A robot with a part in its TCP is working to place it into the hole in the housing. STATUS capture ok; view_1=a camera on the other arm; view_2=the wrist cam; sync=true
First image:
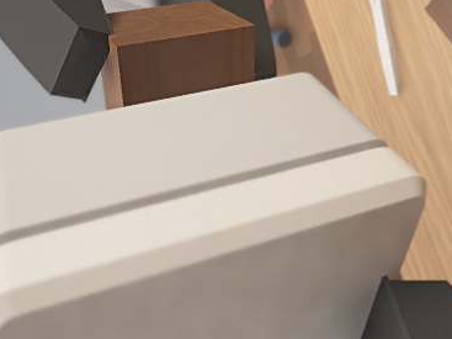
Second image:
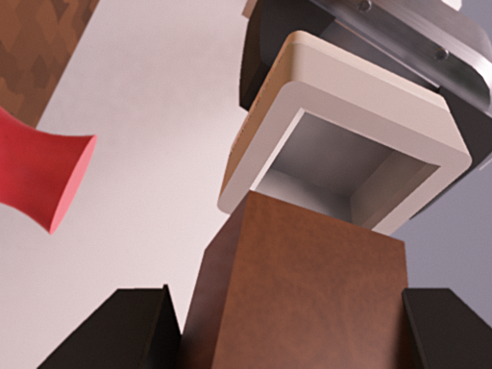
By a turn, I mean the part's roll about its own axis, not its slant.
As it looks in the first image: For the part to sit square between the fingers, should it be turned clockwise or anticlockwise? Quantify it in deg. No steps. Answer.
24 deg clockwise
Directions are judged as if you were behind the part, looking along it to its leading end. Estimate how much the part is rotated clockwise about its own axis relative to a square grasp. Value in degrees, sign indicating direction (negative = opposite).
24
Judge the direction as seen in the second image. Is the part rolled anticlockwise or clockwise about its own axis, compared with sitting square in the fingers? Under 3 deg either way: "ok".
clockwise
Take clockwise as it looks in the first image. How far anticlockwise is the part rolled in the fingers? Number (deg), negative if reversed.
24
